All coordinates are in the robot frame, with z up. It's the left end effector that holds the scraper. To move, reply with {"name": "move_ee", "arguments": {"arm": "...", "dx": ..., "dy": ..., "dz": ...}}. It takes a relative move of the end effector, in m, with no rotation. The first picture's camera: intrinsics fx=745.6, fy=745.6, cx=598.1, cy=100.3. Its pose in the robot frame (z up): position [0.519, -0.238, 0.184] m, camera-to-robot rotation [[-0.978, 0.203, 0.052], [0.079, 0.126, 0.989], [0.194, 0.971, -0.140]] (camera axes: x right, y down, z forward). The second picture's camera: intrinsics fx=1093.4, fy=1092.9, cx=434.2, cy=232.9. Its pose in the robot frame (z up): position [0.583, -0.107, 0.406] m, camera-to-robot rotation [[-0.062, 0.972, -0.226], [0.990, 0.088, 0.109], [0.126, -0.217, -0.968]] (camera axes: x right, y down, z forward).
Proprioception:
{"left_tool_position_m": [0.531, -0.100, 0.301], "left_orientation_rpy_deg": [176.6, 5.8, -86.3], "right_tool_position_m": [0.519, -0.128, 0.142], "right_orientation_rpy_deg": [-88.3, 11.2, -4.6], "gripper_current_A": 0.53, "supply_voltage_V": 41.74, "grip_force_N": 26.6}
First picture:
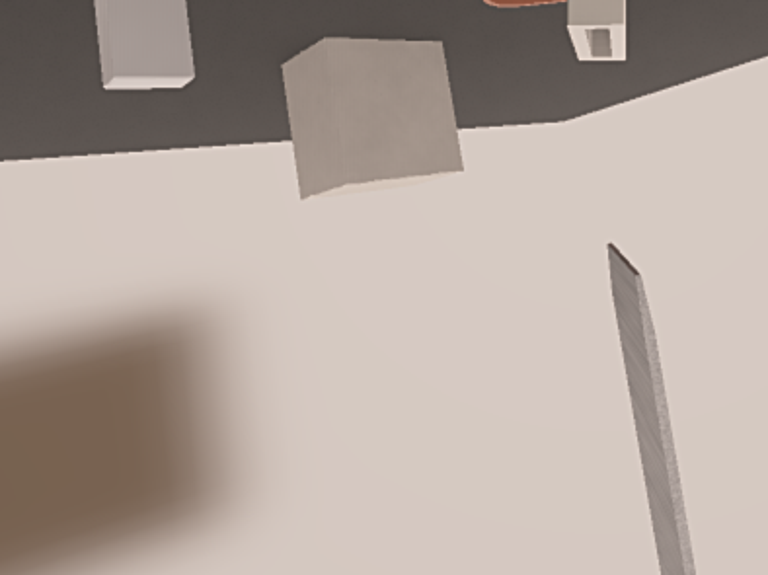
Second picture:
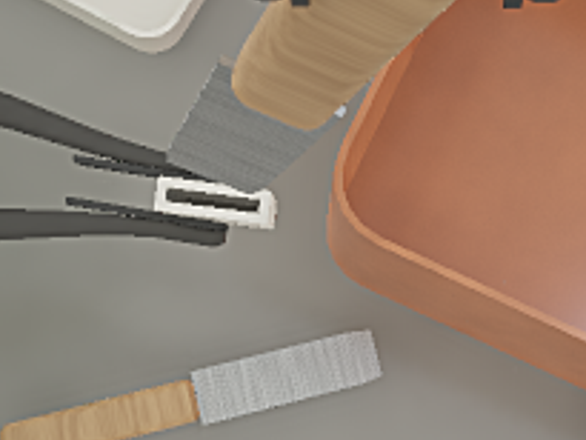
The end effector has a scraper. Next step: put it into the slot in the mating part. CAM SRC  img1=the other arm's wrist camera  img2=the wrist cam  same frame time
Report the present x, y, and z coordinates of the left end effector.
[0.531, -0.100, 0.301]

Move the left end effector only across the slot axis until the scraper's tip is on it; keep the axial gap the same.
{"name": "move_ee", "arguments": {"arm": "left", "dx": 0.003, "dy": -0.002, "dz": -0.001}}

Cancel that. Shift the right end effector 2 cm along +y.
{"name": "move_ee", "arguments": {"arm": "right", "dx": 0.000, "dy": 0.020, "dz": 0.000}}
